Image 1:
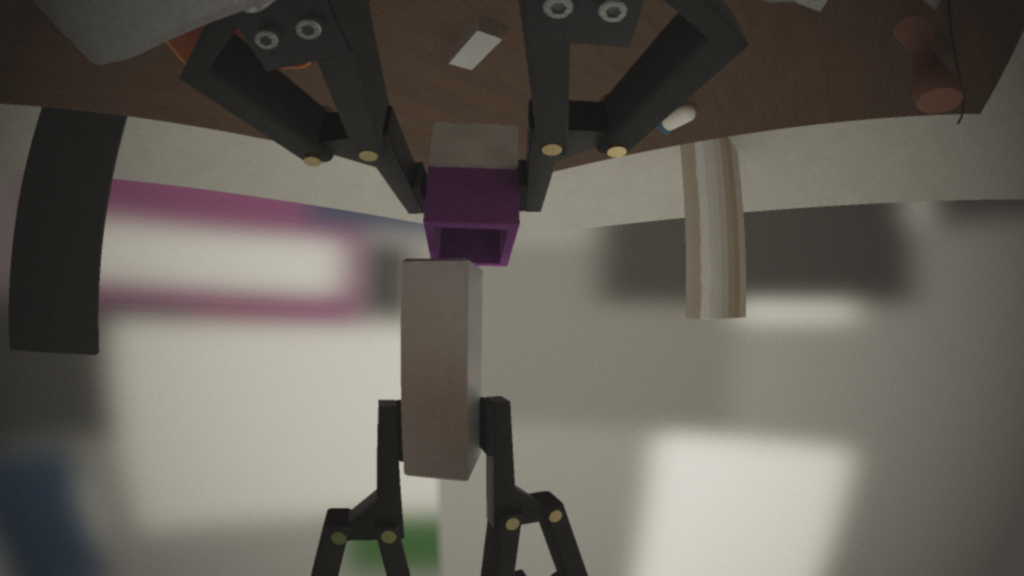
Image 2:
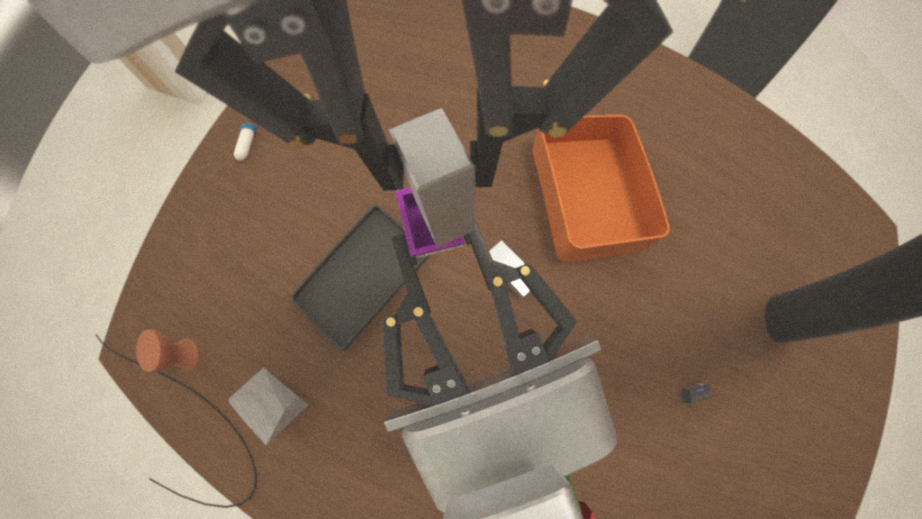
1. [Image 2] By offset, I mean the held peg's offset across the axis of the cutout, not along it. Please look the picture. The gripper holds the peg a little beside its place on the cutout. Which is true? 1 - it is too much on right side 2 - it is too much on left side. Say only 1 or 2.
1

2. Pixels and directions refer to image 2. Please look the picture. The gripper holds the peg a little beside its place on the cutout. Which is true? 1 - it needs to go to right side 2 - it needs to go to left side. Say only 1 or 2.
2

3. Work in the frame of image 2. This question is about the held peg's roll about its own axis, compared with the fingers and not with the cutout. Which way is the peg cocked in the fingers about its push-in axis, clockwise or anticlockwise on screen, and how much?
anticlockwise, 24°

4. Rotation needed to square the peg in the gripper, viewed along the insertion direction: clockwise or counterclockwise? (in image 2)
Clockwise

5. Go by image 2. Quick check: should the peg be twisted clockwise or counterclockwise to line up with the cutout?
clockwise

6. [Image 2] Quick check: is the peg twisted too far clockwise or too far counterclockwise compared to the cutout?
counterclockwise

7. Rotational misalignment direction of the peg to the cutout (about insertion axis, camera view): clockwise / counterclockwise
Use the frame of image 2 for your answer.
counterclockwise

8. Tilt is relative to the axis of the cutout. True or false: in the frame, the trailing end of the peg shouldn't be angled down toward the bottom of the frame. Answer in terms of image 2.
False

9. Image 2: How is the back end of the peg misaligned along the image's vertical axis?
Tilted up

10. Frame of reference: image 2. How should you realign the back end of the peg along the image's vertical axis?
Tilt it down

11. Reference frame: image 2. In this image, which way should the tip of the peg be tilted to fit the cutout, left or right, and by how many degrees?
Left, 4 degrees

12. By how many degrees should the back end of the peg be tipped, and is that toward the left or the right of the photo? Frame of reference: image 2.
4°, toward the right.

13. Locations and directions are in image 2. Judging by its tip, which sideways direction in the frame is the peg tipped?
Right
